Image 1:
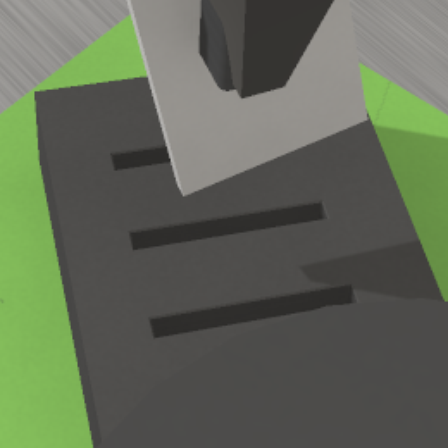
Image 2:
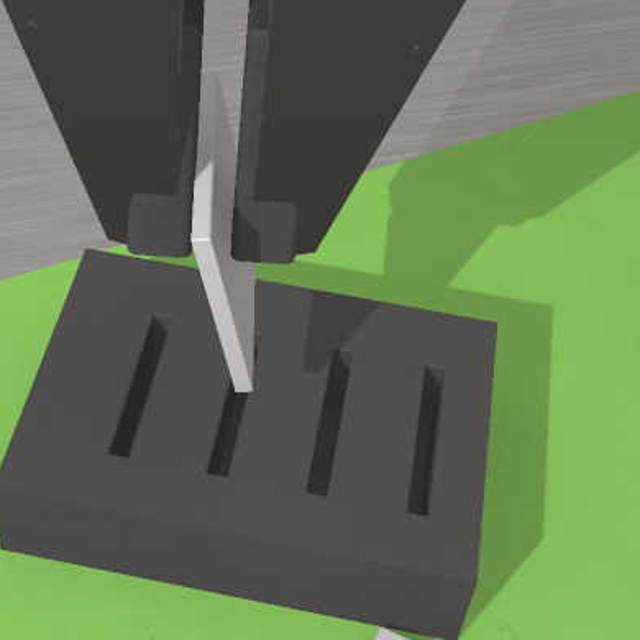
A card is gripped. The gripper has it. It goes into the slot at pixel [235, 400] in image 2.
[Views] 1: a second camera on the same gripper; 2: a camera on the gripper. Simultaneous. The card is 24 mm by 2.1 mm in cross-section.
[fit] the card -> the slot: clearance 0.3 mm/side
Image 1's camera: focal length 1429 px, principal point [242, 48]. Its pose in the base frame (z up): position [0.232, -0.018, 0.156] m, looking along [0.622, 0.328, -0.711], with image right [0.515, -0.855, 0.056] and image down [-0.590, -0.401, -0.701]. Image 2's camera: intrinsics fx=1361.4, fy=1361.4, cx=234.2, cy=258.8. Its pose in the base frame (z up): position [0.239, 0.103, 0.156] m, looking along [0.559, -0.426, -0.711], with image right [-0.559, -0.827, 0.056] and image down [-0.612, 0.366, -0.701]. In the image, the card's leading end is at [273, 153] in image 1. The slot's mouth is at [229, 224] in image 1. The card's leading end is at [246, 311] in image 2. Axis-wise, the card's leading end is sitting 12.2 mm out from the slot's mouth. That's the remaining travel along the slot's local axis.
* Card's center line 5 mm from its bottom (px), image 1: [267, 122]
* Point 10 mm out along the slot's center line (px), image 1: [234, 173]
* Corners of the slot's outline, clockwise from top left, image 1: [130, 232], [321, 201], [327, 217], [134, 248]
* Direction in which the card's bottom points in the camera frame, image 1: [0.17, 0.77, 0.61]
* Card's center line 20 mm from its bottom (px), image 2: [222, 217]
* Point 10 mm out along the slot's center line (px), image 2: [240, 350]
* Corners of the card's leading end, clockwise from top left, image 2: [240, 237], [255, 236], [252, 392], [236, 393]
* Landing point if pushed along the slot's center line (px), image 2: [240, 372]
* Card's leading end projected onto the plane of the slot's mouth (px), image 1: [266, 217]

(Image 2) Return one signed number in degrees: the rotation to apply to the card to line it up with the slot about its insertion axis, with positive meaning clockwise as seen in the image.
9

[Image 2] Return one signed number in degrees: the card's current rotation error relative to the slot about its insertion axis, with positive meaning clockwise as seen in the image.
-9

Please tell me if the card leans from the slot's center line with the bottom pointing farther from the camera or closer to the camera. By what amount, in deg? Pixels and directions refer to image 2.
10 deg farther

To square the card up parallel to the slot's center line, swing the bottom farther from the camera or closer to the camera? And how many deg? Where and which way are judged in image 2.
10 deg closer

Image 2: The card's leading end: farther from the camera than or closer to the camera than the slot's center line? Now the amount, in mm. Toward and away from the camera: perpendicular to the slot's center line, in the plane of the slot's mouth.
4.8 mm farther

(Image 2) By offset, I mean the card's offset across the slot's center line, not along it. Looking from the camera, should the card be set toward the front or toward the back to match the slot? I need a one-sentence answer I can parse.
It should be set toward the front.

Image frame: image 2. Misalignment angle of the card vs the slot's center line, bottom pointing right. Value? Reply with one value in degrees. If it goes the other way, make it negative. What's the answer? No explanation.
+11

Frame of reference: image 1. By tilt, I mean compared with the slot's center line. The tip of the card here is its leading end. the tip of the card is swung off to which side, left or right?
right
